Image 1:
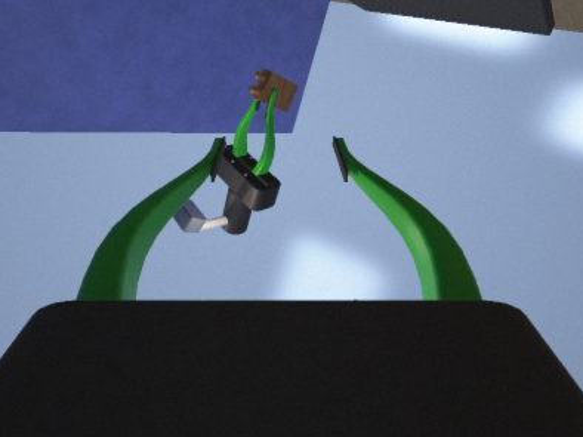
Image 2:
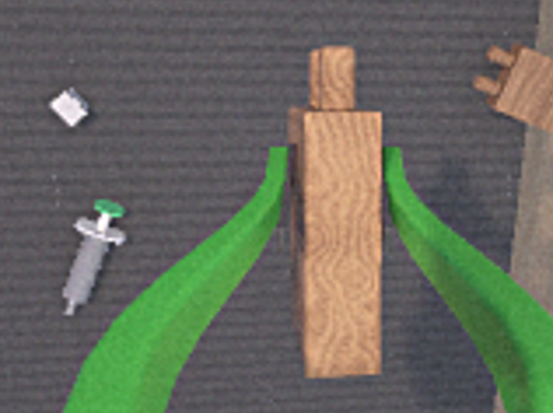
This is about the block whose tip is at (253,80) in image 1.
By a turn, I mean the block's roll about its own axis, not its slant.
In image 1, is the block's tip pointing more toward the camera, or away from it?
Toward

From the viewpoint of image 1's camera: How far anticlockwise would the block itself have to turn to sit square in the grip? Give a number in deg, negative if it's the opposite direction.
-8
